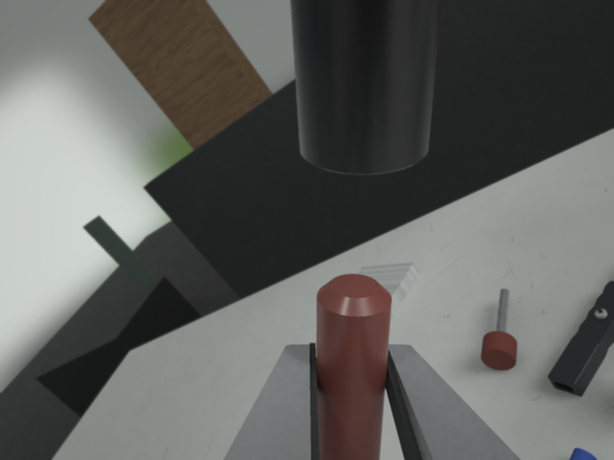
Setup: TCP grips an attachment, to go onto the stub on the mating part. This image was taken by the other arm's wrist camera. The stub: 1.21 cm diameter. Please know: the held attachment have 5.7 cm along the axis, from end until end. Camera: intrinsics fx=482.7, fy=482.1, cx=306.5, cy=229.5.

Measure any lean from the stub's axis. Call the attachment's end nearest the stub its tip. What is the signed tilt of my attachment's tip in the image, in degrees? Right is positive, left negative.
2°
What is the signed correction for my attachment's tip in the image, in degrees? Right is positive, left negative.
-2°
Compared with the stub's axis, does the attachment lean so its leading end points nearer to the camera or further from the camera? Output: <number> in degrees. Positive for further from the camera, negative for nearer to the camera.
10
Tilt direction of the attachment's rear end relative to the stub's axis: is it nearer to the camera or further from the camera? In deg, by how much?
Nearer, 10°
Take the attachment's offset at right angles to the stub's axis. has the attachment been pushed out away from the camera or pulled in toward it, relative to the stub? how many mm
pulled in toward the camera, 1.8 mm
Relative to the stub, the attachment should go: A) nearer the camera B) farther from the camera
B
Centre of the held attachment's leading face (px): (363, 148)
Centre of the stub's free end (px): (354, 285)
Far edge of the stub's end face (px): (355, 273)
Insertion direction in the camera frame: [0.00, 0.93, 0.38]
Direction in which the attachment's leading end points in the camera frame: [0.05, 0.84, 0.53]
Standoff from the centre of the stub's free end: 22.6 mm
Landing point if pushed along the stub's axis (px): (356, 290)
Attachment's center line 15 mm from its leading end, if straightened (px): (368, 31)
